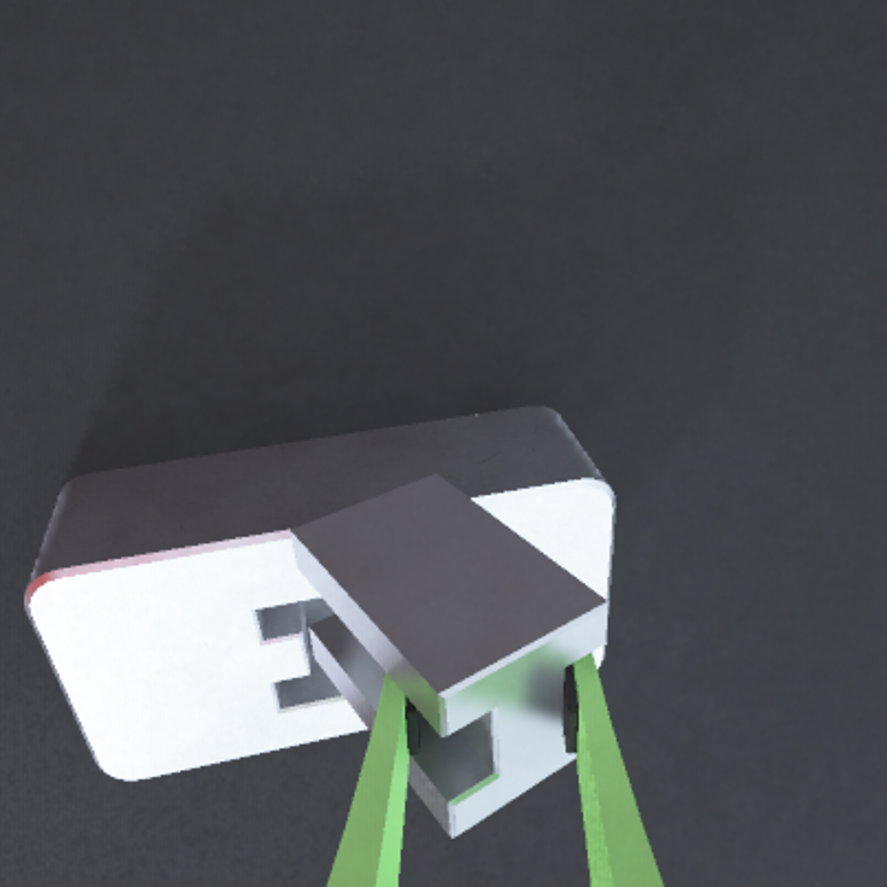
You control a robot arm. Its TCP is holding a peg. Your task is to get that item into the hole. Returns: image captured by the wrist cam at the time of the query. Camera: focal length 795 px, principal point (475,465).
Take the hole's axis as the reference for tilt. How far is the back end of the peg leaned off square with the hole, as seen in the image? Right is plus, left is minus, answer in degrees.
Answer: 21°
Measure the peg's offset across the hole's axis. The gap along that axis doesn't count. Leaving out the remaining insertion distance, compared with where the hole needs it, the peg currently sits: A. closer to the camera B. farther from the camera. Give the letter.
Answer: A
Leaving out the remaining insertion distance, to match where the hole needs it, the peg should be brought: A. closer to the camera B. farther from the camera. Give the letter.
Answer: B
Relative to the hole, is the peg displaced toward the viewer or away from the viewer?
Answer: Toward the viewer
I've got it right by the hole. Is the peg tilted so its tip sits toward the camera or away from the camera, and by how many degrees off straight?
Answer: Tip away from the camera, 2°
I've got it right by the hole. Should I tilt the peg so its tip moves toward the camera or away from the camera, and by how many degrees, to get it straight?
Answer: Tip toward the camera, 2°
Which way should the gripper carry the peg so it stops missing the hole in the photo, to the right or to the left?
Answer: It should carry it to the left.
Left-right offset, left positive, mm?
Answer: -9.3 mm
